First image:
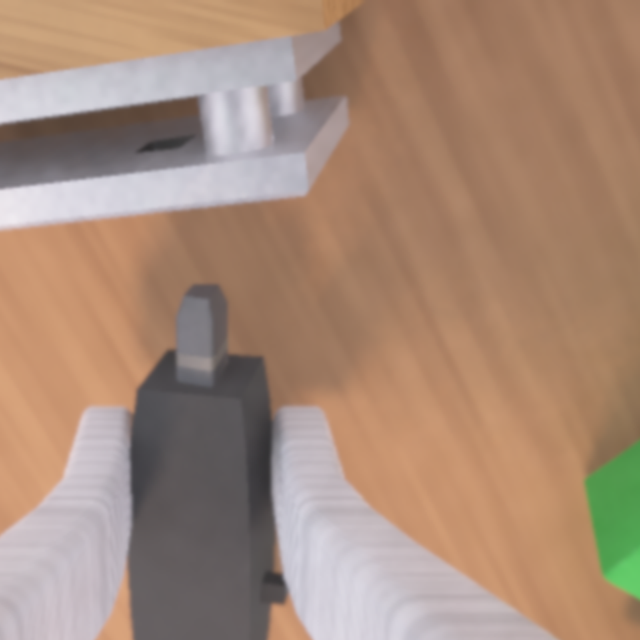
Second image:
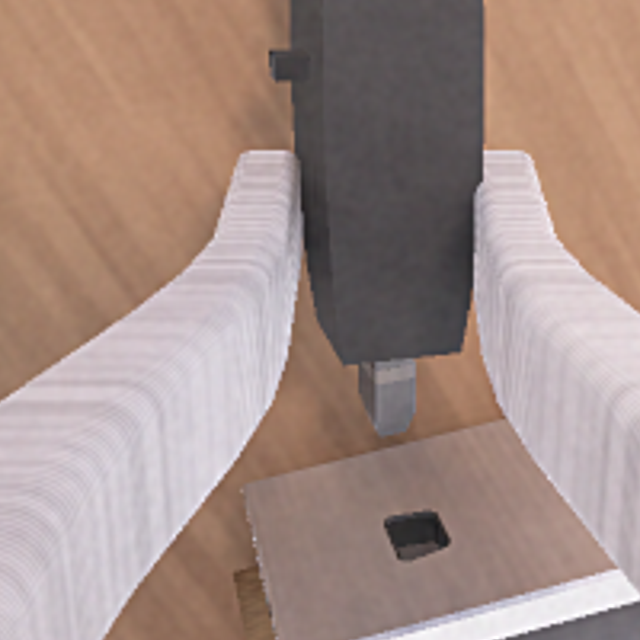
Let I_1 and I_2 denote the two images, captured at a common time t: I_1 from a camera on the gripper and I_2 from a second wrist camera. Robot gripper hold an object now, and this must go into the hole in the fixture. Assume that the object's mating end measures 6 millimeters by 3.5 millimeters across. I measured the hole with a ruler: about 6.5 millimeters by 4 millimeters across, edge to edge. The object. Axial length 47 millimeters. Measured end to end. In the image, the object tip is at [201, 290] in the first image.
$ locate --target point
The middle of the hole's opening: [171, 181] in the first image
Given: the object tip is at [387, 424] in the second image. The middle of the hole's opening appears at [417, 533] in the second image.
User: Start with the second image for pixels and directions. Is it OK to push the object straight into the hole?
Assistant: No. Swing the object's tail end 8.4 degrees left and 2.2 degrees closer to the camera, pivoting on its leading end. Shift the object 0.8 mm right and 1.2 mm closer to the camera. Then slide it straight in.
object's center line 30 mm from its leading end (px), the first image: [205, 584]
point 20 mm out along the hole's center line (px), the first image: [209, 408]
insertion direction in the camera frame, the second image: [0.15, 0.93, 0.33]
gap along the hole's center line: 9.6 mm
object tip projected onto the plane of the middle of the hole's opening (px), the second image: [405, 527]
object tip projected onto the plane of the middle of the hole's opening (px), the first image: [182, 177]
